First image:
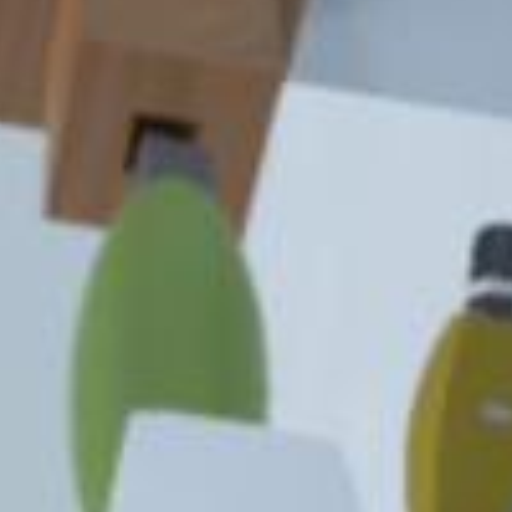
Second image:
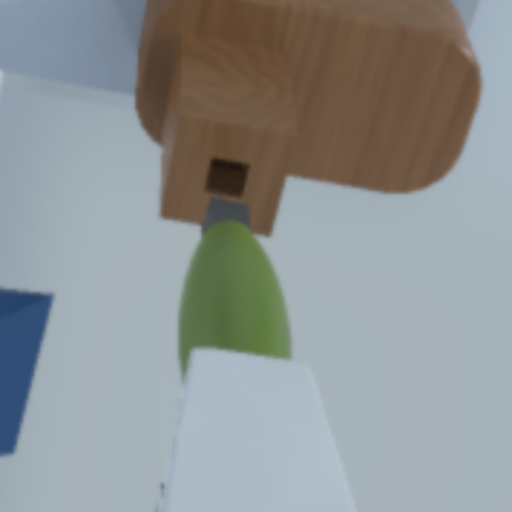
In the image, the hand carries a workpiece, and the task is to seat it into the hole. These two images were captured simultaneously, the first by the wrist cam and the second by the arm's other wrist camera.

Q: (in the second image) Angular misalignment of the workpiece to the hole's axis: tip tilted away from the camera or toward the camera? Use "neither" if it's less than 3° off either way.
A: neither
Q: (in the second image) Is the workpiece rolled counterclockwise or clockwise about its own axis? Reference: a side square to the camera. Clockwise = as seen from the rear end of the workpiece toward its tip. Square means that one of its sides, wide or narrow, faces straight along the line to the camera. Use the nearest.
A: clockwise
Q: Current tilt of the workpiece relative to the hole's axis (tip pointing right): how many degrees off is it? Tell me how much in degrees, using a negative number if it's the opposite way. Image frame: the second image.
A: -2
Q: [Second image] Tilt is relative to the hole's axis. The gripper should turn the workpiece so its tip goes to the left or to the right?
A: So the tip goes to the right.
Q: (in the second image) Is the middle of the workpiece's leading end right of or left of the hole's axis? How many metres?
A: left, 0.0006 m
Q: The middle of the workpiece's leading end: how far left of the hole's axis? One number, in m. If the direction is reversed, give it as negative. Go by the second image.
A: +0.0006
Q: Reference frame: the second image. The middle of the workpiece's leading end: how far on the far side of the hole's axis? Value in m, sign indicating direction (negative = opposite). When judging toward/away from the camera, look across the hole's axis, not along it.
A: +0.0022
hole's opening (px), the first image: (161, 148)
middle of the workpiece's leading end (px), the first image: (169, 169)
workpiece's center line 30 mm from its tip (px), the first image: (168, 374)
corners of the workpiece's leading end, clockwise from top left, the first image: (145, 131), (212, 148), (193, 206), (127, 189)
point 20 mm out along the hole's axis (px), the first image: (167, 271)
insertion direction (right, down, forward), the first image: [-0.04, -0.61, 0.80]
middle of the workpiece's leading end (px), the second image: (224, 216)
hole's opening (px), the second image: (226, 178)
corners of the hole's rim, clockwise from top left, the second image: (211, 157), (250, 164), (242, 198), (203, 191)
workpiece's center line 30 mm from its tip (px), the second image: (233, 332)
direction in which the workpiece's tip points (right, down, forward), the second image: [-0.05, -0.61, 0.79]
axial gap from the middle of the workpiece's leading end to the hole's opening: 0.0075 m
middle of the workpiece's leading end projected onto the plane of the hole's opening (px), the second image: (223, 190)
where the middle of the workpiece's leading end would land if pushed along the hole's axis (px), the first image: (167, 125)
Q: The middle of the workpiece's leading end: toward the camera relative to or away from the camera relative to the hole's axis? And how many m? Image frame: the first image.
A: toward, 0.0022 m
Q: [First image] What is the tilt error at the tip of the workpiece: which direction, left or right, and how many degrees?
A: Right, 2°
